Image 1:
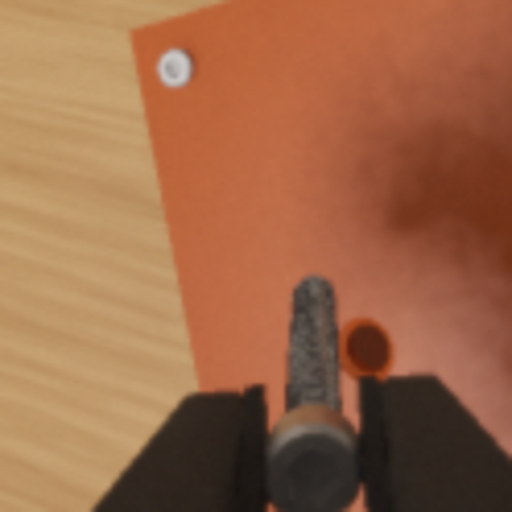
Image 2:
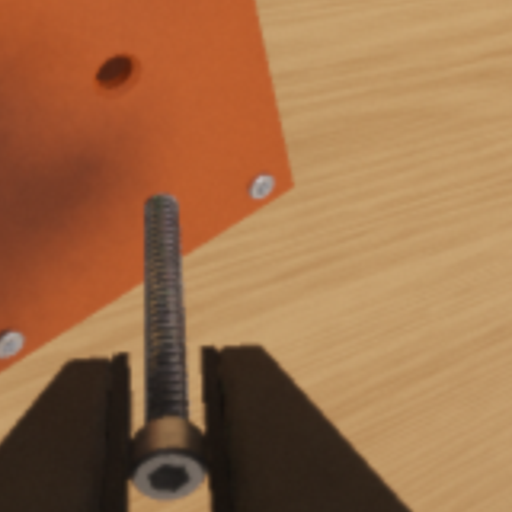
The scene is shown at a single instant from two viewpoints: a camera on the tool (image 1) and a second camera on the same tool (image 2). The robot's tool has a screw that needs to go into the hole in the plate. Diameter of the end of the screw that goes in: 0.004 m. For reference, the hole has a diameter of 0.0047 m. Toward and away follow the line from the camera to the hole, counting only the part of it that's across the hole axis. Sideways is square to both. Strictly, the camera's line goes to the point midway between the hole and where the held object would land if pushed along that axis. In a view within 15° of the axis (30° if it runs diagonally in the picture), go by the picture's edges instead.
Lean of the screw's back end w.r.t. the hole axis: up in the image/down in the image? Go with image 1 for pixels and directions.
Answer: down
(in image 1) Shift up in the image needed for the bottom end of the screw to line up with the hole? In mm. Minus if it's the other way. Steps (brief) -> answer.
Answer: Tip at (313, 296), hole at (364, 350)
Gap along the axis ≈ 13.6 mm
Pushed straight in, it lands at (373, 263)
Its miss has a component of 88.1 px up in the image
Scale that way ≈ 10.56 px/mm
Offset = 88.1 / 10.56 = 8.3 mm
Final answer: -8.3
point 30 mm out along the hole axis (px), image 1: (204, 463)
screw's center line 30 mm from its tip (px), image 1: (313, 462)
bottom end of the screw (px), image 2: (161, 205)
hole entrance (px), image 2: (117, 76)
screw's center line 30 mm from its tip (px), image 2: (168, 456)
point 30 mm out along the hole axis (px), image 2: (251, 252)
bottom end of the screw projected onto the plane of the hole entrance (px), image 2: (111, 132)
